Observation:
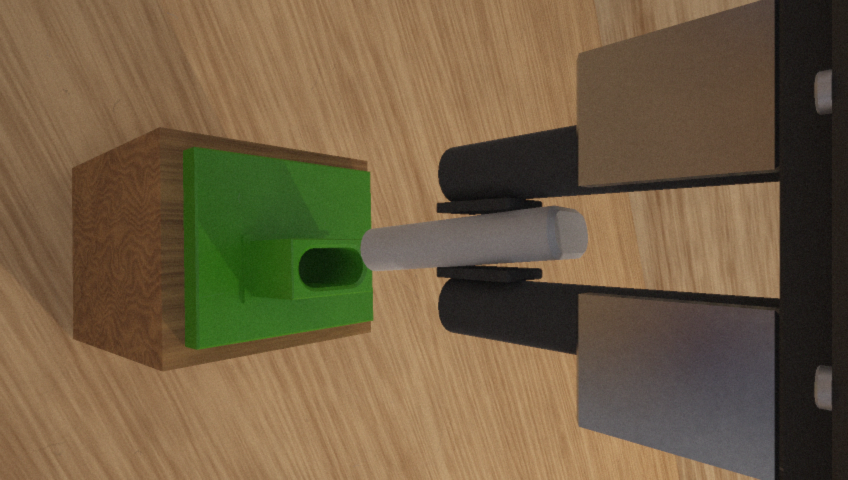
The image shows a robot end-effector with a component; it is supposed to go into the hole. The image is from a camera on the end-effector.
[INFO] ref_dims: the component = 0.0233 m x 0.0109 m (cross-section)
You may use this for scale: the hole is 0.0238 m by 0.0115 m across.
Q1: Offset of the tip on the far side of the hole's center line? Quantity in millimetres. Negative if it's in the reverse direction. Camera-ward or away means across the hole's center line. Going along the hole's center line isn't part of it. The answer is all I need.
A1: 0.5

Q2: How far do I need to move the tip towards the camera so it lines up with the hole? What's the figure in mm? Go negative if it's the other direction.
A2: 0.5

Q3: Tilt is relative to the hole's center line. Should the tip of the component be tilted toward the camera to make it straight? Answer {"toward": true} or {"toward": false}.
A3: {"toward": false}

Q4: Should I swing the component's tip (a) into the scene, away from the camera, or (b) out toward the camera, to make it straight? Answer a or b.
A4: a

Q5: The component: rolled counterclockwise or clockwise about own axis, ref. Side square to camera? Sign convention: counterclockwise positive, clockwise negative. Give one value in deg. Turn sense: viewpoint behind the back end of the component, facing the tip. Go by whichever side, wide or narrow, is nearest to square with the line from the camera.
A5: -3
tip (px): (386, 249)
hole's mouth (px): (334, 267)
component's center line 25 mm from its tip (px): (468, 242)
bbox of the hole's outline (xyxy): [300, 247, 364, 288]
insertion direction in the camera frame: [-0.75, 0.03, 0.66]
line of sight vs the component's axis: 51 degrees
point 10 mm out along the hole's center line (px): (357, 267)
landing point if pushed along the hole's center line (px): (336, 251)
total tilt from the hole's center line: 7 degrees
